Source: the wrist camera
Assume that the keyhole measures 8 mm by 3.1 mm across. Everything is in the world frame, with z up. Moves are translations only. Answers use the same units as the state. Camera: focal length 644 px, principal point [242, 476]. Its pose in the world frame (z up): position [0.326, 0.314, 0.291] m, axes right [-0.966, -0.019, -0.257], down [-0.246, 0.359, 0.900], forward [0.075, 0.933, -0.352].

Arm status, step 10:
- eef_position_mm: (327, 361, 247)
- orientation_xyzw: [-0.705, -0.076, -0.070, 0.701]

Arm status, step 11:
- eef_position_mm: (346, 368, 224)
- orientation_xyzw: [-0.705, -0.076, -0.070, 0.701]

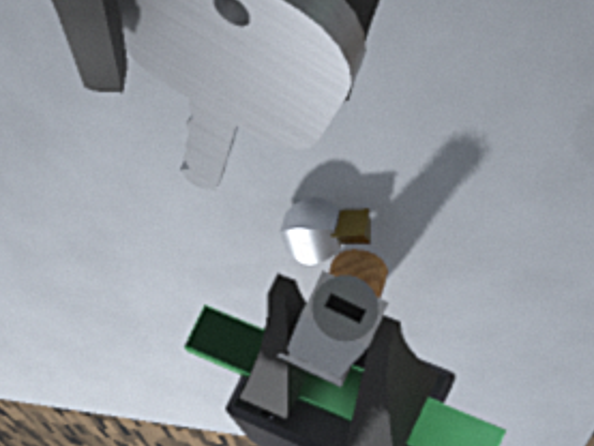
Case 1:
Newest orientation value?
[-0.705, -0.076, -0.070, 0.701]

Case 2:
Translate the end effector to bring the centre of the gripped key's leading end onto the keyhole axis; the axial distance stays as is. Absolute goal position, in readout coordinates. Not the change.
(314, 374, 234)
